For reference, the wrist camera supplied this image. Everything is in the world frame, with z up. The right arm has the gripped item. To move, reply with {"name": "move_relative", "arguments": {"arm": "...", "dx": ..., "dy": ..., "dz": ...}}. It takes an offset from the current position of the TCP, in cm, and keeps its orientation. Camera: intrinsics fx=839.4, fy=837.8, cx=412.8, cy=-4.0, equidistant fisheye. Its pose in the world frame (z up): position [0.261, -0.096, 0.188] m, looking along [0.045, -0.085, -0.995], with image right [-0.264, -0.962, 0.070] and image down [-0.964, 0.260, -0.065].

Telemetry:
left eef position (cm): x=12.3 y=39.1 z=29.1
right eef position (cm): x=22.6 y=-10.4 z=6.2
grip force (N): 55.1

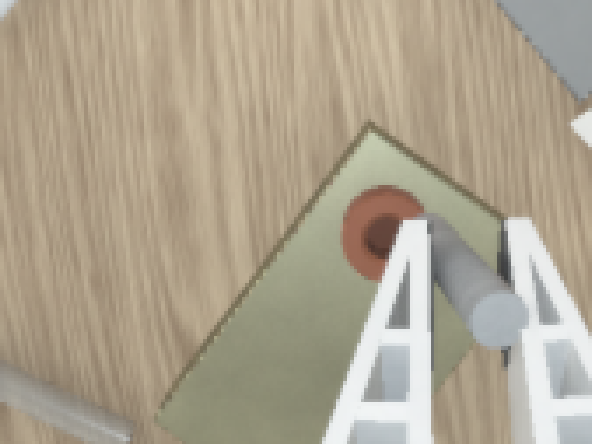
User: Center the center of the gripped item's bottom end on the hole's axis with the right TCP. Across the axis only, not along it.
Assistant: {"name": "move_relative", "arguments": {"arm": "right", "dx": 0.0, "dy": 0.7, "dz": 0.0}}
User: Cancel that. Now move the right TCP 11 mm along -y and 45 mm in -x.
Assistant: {"name": "move_relative", "arguments": {"arm": "right", "dx": -4.5, "dy": -1.1, "dz": 0.0}}
